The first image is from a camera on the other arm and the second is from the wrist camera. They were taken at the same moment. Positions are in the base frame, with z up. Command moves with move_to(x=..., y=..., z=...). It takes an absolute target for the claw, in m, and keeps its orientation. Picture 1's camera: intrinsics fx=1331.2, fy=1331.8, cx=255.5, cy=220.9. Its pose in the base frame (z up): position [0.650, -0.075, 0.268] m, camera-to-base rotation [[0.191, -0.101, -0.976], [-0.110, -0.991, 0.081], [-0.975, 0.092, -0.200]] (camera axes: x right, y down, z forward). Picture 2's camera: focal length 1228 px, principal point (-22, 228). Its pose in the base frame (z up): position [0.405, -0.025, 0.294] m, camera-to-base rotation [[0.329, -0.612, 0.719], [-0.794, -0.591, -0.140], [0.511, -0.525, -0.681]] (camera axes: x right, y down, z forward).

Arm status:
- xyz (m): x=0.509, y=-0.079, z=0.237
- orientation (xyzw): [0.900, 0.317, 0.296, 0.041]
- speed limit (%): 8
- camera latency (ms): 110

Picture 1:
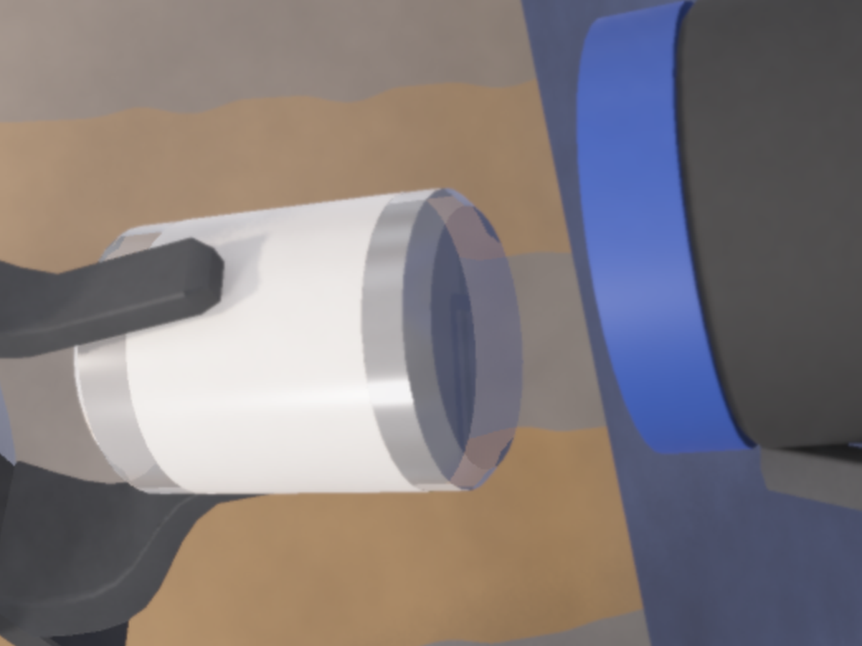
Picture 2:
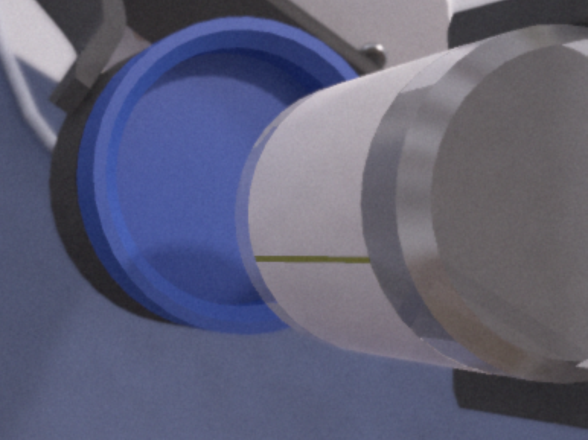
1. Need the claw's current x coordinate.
0.509 m
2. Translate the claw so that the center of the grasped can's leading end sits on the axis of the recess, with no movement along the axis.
move_to(x=0.510, y=-0.071, z=0.238)
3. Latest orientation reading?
[0.900, 0.317, 0.296, 0.041]
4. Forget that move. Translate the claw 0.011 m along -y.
move_to(x=0.509, y=-0.090, z=0.237)
